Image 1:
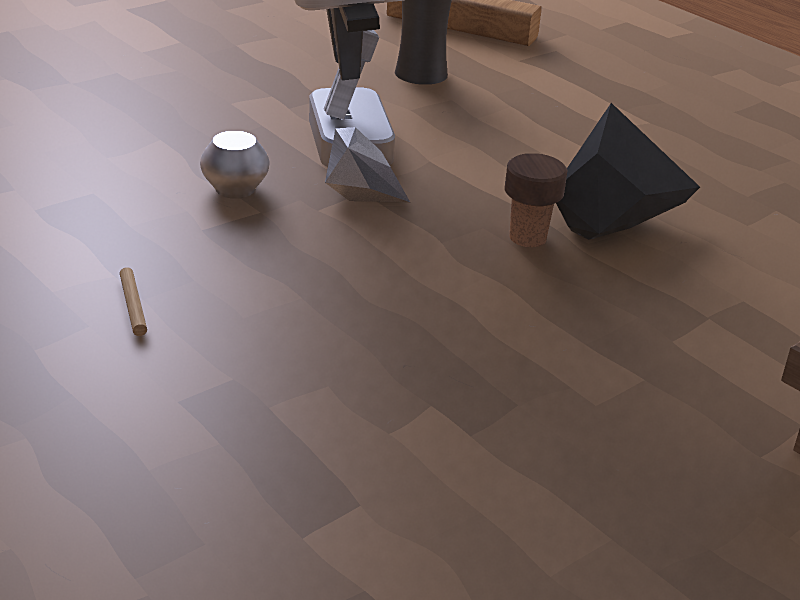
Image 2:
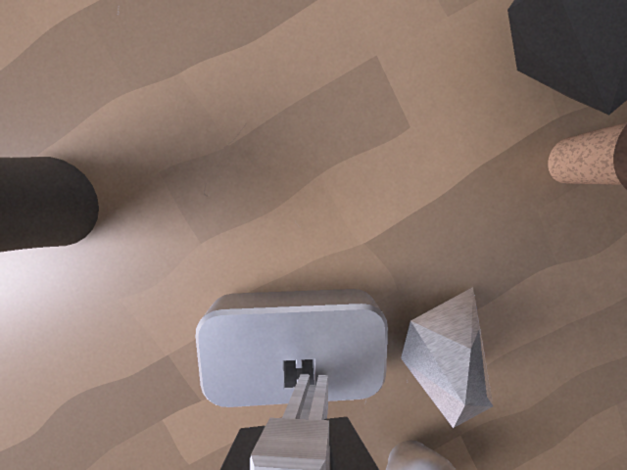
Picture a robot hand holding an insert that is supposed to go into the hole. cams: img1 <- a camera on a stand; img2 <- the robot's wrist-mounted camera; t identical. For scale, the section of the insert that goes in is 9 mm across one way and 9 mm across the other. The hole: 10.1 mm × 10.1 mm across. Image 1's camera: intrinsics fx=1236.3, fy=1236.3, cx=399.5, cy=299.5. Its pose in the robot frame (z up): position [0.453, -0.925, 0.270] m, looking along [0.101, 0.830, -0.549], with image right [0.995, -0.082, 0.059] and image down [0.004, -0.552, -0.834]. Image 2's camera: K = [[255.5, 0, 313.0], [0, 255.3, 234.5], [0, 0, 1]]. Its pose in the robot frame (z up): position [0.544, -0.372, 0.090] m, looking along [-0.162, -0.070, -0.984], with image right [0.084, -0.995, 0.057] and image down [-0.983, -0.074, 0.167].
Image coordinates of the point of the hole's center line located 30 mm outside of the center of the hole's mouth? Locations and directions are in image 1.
[342, 56]
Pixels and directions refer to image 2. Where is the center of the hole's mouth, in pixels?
[299, 374]
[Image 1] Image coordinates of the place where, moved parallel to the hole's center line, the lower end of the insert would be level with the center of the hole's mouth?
[333, 119]
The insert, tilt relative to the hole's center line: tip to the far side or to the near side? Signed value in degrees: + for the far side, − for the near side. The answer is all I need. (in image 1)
-12.3
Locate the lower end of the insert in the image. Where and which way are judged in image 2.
[314, 389]
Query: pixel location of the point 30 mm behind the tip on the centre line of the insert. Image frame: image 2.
[299, 450]
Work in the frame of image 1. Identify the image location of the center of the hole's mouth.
[340, 114]
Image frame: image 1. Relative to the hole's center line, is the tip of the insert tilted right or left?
left
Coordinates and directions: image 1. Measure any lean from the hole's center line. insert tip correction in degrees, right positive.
18.0
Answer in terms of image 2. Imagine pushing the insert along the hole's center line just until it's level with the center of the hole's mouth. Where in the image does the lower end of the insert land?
[313, 384]
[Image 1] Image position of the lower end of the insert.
[333, 114]
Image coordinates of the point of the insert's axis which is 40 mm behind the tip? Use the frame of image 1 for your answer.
[362, 35]
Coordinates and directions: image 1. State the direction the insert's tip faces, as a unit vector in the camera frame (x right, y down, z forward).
[-0.36, 0.88, 0.32]
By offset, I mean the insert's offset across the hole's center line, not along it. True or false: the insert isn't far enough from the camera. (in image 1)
True
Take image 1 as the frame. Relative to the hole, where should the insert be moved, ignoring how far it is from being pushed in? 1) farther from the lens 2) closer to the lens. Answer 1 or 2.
1
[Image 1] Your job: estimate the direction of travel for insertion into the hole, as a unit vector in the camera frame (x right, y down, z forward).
[-0.06, 0.83, 0.55]
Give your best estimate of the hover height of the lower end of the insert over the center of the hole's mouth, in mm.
2.2 mm
